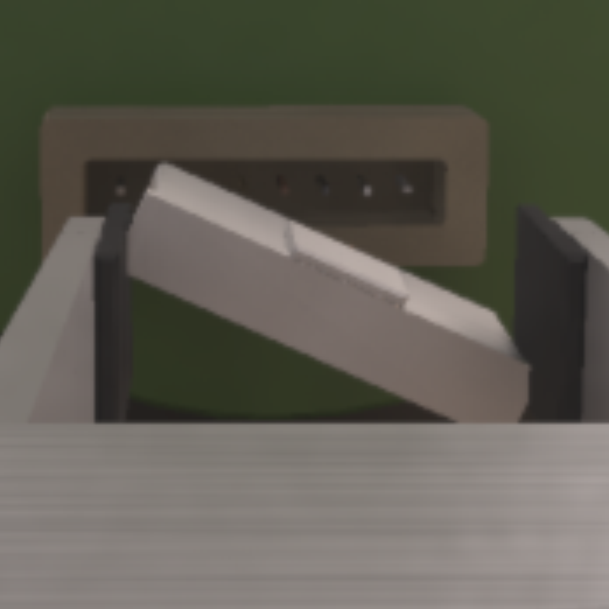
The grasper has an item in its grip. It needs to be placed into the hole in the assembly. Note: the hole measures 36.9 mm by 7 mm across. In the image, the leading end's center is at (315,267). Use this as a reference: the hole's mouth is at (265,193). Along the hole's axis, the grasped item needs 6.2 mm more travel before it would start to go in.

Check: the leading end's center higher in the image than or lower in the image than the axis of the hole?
lower

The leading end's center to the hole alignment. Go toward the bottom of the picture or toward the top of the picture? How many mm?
up, 6.4 mm

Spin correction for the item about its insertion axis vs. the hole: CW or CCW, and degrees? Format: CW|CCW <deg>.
CCW 24.6

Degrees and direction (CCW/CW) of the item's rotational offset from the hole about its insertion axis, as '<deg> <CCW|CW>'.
24.6 CW

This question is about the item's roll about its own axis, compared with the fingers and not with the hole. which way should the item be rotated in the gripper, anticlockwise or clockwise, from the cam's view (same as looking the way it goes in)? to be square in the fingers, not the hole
anticlockwise

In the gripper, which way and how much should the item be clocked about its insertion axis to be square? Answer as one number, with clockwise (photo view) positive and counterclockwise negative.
-24.6°

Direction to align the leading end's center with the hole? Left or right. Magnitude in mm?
left, 4.5 mm

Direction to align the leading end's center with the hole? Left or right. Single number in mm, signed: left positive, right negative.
+4.5
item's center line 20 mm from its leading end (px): (328,318)
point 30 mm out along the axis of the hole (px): (290,259)
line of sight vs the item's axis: 13.1°
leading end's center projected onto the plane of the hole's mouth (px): (309,254)
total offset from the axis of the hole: 7.8 mm
